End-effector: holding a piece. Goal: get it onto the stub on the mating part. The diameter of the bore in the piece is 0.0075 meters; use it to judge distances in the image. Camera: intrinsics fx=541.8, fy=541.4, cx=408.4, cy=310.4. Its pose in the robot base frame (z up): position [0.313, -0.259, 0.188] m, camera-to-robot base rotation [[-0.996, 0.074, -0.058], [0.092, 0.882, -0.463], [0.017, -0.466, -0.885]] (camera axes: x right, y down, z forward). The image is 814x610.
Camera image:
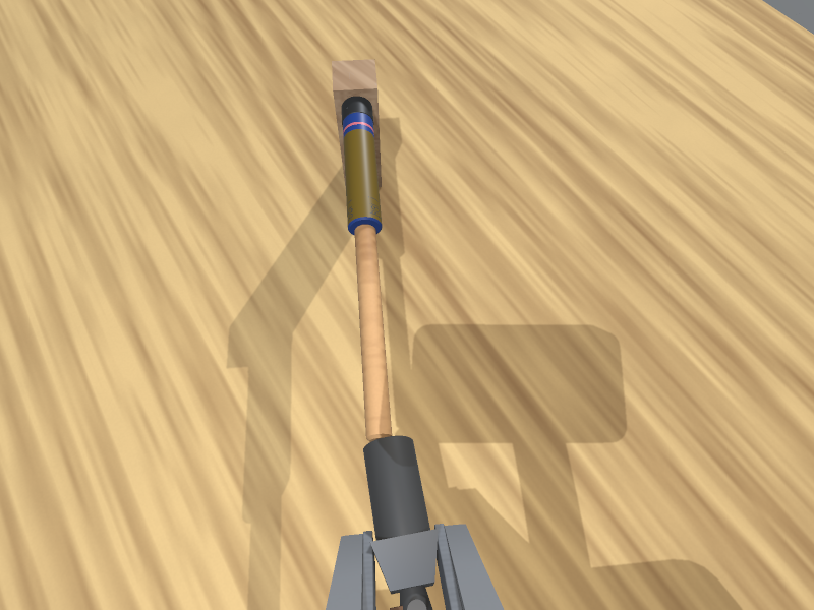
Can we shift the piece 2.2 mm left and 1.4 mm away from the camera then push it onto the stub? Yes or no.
No. Tilt the piece's tail end 5° left and 4° away from the camera, pivoting on its leading end. Then make that move, and slide it straight on.
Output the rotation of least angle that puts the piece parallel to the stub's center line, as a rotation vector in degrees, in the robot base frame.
[-4, 0, -5]
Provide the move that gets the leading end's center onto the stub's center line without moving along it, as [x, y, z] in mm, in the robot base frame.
[2.2, 0.0, -1.4]
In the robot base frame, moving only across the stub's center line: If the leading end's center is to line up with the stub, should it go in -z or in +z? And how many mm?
1.4 mm -z
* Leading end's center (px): [388, 444]
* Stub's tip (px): [379, 440]
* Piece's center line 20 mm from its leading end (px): [401, 524]
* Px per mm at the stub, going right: 3.8
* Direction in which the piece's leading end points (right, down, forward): [-0.18, -0.84, 0.52]
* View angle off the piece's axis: 72°
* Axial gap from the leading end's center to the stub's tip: 1.7 mm
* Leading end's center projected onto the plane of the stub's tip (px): [387, 438]
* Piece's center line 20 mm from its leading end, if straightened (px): [394, 526]
